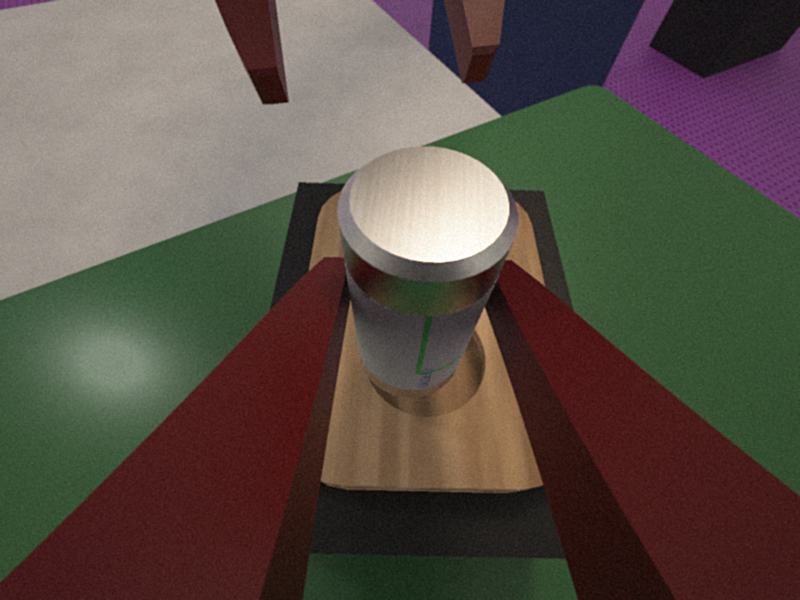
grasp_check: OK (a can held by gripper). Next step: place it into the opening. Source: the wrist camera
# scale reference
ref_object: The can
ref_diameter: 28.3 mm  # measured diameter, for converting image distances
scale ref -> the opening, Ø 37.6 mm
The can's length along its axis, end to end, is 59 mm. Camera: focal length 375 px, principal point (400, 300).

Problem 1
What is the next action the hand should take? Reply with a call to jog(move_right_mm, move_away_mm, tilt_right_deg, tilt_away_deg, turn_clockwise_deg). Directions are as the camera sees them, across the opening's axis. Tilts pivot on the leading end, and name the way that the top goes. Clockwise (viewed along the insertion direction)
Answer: jog(4.8, 3.3, 0, 0, 0)
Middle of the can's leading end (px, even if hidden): (409, 350)
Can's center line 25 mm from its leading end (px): (415, 307)
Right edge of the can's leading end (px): (451, 358)
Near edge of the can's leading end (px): (401, 391)
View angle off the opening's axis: 23.2°
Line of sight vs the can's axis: 23.4°
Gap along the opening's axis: 8.8 mm
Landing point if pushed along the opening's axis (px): (408, 362)
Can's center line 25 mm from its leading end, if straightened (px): (415, 307)
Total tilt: 0.0°
